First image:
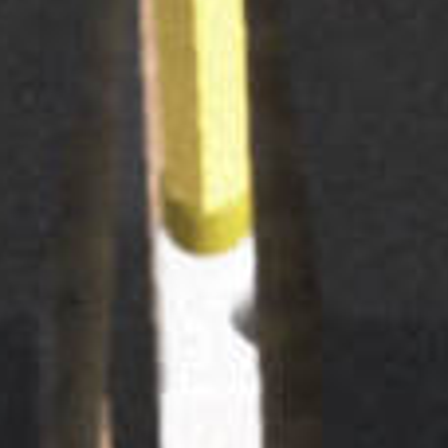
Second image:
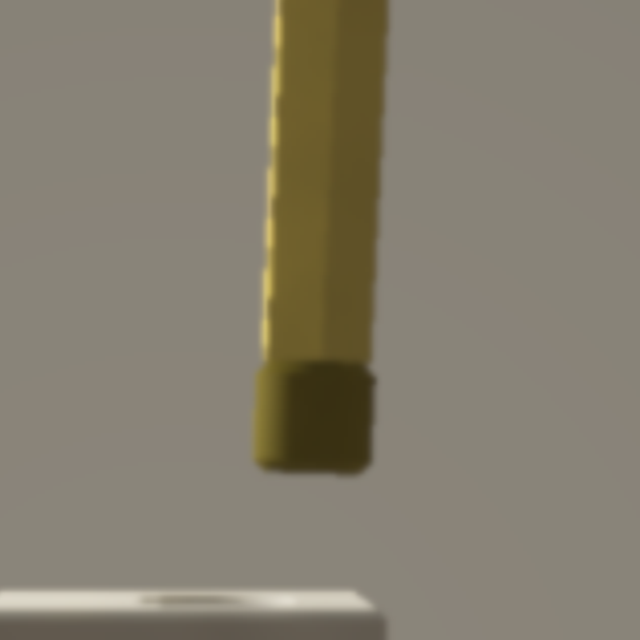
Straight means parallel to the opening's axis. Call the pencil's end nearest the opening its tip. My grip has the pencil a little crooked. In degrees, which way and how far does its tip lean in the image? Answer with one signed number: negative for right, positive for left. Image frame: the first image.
-2°
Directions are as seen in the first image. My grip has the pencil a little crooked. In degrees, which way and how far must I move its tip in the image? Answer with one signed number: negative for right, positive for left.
2°
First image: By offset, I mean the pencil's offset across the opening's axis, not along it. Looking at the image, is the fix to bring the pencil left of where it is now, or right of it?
The fix is to bring it right.
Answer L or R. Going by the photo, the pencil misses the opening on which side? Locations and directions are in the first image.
L
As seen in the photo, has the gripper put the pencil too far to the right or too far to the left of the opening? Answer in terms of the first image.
It has put it too far to the left.
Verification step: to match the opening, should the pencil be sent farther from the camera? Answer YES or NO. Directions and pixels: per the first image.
NO
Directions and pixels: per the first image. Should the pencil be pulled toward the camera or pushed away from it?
pulled
